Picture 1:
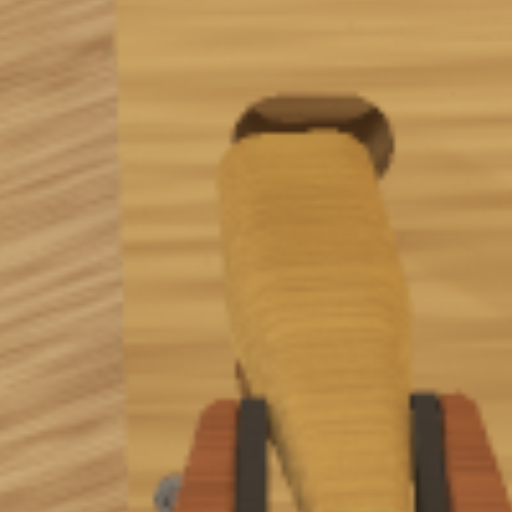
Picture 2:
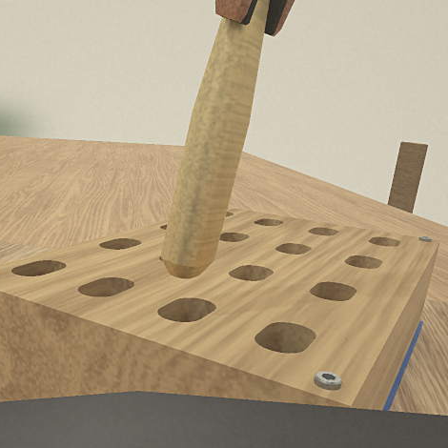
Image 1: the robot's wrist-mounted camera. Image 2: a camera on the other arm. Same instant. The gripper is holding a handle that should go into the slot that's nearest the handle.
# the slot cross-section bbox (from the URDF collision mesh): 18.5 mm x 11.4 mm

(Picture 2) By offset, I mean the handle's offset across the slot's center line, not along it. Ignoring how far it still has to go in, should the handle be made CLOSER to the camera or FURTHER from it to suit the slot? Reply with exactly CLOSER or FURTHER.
FURTHER
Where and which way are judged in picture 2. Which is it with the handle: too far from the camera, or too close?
Too close to the camera, 1.6 mm.
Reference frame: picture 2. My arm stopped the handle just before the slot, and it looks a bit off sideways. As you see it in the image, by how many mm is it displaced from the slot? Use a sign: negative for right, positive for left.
+1.6 mm
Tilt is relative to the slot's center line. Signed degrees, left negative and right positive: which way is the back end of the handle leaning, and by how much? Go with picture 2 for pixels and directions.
+8°
